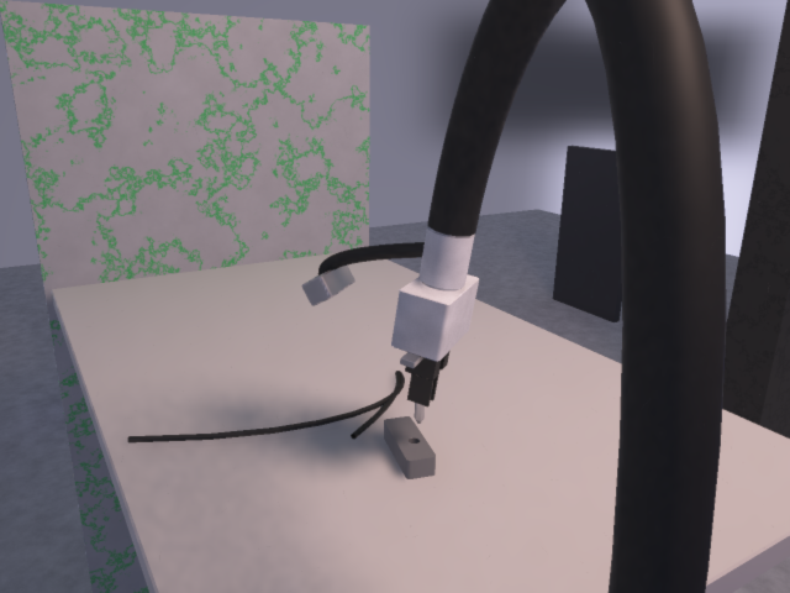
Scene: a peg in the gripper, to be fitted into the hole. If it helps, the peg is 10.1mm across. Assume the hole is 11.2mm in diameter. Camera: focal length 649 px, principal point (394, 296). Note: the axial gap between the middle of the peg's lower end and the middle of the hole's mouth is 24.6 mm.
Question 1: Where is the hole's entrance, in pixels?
(414, 440)
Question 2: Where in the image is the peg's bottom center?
(419, 422)
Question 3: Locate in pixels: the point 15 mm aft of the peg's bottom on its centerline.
(419, 409)
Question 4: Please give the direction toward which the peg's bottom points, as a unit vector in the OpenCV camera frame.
[-0.02, 0.96, 0.29]
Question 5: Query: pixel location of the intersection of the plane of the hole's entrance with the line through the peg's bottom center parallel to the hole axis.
(418, 444)
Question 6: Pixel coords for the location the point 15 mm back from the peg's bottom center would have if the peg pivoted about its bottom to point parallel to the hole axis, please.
(419, 409)
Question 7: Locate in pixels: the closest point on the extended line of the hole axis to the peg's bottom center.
(414, 418)
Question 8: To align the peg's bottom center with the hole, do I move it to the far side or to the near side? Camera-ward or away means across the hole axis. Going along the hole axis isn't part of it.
far side
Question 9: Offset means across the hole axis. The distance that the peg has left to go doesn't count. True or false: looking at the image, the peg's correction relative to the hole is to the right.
False
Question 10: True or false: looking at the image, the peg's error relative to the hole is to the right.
True
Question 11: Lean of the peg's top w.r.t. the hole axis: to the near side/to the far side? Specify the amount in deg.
Can't tell exactly from this view: probably between 12° to the near side and 17° to the far side. A closer look or another angle would help.
